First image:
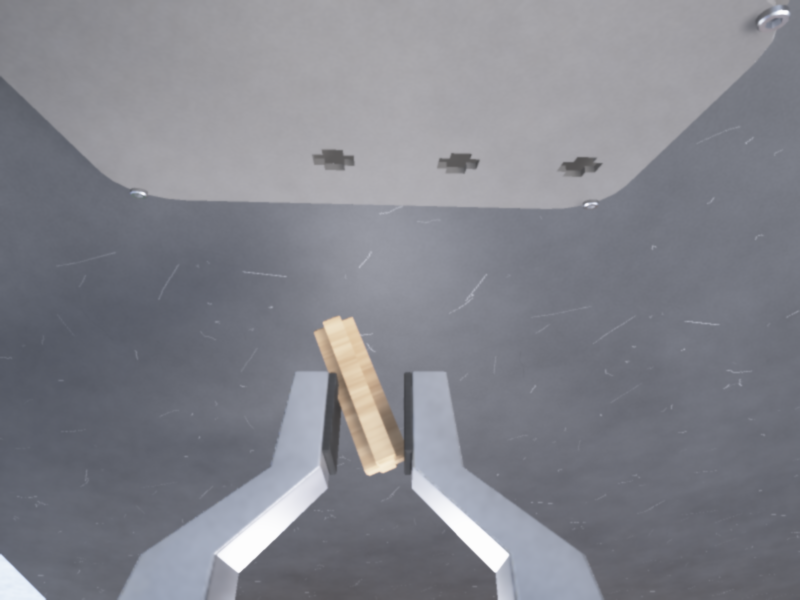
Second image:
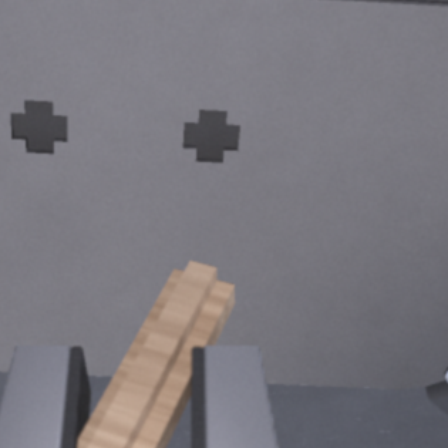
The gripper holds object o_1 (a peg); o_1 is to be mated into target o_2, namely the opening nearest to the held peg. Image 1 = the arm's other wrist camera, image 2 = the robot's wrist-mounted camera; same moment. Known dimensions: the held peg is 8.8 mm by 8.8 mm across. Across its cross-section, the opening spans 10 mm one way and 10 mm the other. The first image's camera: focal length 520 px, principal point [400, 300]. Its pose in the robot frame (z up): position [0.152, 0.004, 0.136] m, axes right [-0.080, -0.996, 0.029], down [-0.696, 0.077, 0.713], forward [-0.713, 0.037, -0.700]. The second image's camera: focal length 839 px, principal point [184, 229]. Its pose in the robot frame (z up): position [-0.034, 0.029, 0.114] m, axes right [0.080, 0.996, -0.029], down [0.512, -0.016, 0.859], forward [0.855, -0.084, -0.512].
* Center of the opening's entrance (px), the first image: [333, 160]
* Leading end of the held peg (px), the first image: [333, 326]
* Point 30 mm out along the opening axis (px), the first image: [329, 278]
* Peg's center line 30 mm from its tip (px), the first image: [384, 455]
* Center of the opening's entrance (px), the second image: [211, 136]
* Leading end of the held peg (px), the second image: [205, 283]
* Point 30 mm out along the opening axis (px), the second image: [217, 214]
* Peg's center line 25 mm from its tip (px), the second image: [128, 432]
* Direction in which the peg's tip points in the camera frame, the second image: [0.38, -0.66, 0.65]
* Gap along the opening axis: 42.2 mm
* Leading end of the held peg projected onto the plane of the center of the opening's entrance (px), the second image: [200, 158]
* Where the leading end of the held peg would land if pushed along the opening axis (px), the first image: [339, 151]

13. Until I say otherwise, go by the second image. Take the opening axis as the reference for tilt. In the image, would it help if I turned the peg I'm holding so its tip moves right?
No

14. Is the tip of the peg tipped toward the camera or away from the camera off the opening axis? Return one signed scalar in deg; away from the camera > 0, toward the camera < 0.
-15

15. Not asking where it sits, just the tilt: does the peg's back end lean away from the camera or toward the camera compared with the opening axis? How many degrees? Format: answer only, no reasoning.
Away, 15 deg

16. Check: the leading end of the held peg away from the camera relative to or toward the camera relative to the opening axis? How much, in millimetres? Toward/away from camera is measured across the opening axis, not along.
Away, 4.1 mm

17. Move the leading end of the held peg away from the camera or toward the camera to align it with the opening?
Toward

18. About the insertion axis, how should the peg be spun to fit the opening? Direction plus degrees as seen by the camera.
CW 3°

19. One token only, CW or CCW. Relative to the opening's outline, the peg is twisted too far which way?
CCW

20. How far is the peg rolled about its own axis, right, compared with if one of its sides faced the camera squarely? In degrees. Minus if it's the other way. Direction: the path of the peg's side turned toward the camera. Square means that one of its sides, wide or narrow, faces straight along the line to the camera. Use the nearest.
-20

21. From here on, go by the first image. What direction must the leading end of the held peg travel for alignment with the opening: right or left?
Left
